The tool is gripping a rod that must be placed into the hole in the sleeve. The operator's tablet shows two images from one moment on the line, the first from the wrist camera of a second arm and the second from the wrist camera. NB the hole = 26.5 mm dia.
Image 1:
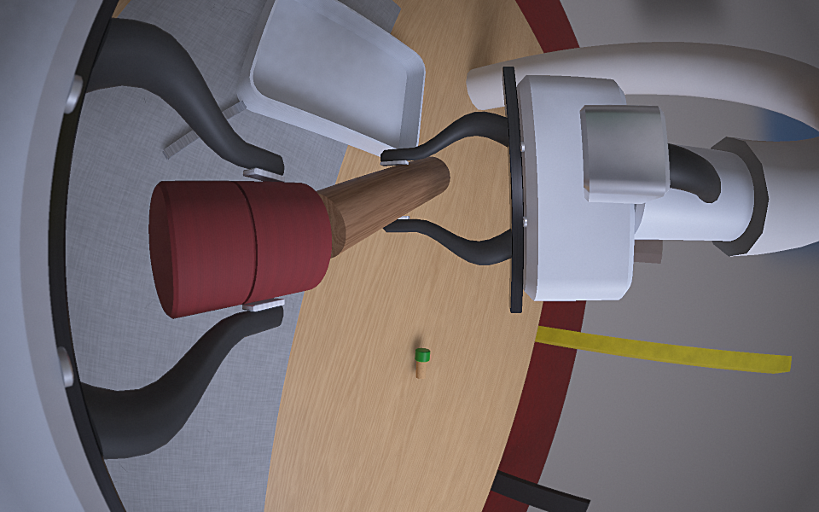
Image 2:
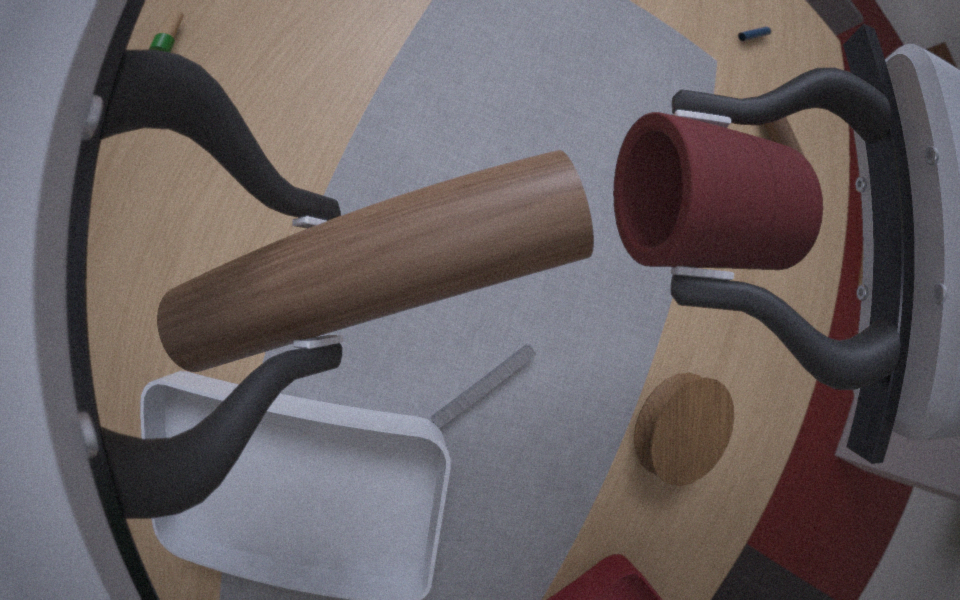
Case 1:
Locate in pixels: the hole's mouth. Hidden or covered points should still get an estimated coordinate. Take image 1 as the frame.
(298, 237)

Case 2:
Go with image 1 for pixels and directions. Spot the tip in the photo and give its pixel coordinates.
(318, 226)

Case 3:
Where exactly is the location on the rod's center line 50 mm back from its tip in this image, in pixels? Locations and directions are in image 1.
(385, 196)

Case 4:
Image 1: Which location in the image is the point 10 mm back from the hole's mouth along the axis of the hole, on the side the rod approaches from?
(322, 234)

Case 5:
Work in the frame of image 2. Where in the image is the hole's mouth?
(645, 188)

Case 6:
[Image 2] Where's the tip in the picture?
(572, 204)

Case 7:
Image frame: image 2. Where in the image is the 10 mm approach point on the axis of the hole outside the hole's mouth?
(605, 184)

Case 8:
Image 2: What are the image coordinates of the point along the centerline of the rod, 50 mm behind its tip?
(363, 265)

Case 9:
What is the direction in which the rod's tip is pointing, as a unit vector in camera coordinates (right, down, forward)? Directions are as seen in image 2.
[0.96, -0.27, -0.05]

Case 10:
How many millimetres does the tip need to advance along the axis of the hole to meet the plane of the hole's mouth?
14.7 mm

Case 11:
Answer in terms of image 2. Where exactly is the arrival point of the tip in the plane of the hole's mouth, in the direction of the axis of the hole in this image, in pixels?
(629, 207)

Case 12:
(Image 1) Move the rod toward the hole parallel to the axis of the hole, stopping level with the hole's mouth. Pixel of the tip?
(284, 228)

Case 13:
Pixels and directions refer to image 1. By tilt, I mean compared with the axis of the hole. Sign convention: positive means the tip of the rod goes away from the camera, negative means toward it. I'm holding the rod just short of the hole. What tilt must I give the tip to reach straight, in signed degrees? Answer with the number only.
9.0

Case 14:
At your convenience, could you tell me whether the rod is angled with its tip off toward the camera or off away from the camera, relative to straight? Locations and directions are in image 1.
Toward

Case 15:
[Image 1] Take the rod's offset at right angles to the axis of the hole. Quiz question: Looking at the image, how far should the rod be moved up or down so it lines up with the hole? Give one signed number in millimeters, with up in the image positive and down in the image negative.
-3.0 mm

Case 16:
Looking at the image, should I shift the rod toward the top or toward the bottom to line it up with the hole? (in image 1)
Shift it toward the bottom of the image.

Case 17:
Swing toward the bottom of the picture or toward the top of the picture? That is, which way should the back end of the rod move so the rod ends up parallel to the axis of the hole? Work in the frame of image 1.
Down

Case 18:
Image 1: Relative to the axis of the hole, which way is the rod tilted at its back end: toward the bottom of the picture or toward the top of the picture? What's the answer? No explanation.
Up

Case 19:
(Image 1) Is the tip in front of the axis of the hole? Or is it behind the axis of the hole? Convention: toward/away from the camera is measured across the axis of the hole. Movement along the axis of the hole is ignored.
Behind

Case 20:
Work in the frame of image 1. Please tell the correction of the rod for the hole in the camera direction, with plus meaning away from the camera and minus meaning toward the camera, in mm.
-8.2 mm

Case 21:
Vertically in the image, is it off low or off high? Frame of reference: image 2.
Low

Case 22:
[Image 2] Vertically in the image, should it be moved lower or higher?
Higher
